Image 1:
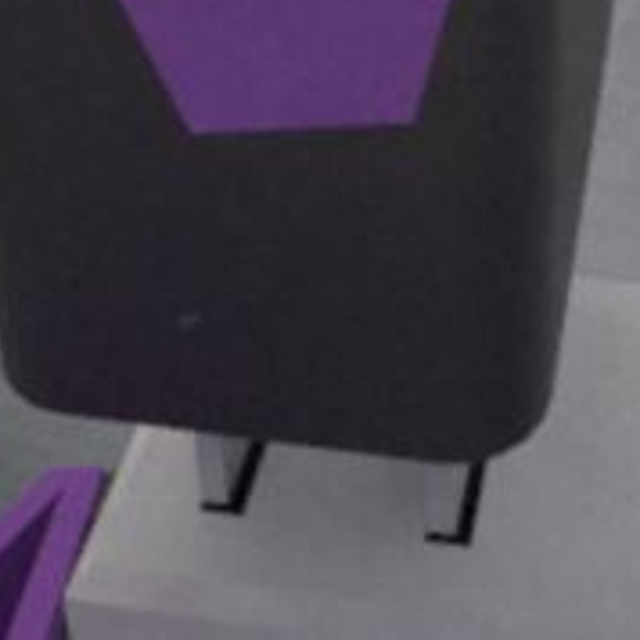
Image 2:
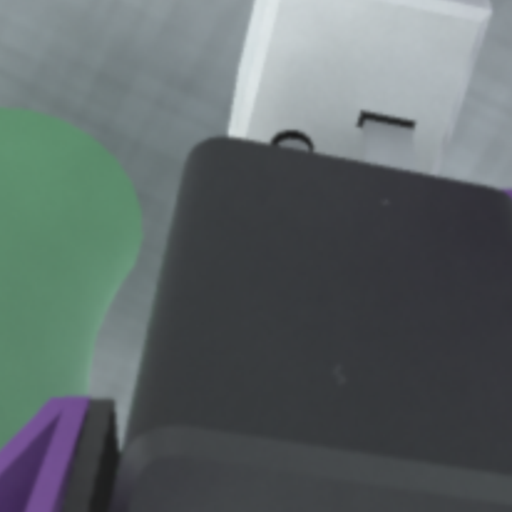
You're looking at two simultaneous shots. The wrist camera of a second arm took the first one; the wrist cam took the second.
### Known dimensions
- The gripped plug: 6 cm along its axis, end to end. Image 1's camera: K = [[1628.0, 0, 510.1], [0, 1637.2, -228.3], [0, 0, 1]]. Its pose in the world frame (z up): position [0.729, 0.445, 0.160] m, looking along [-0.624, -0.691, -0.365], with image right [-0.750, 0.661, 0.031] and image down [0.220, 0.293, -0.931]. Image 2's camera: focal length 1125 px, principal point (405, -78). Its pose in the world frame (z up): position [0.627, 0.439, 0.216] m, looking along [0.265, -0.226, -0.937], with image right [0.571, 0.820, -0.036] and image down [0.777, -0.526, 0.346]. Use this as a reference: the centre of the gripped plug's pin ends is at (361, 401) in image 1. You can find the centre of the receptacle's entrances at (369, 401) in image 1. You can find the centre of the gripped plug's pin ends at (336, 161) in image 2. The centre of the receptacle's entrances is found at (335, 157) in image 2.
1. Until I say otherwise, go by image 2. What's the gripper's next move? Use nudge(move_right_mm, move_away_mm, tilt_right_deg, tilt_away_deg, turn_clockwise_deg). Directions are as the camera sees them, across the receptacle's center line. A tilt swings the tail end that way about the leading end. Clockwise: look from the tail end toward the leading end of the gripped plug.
nudge(-0.1, -0.5, 0, 0, 0)
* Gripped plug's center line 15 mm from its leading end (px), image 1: (352, 205)
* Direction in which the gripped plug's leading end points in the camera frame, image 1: [-0.01, 0.89, 0.45]
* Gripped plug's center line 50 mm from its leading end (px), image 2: (337, 487)
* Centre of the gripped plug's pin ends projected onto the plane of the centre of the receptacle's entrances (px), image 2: (336, 160)
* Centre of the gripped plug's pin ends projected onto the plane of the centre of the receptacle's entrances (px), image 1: (361, 404)

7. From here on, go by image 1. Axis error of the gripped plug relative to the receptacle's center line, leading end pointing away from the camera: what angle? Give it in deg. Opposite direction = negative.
0
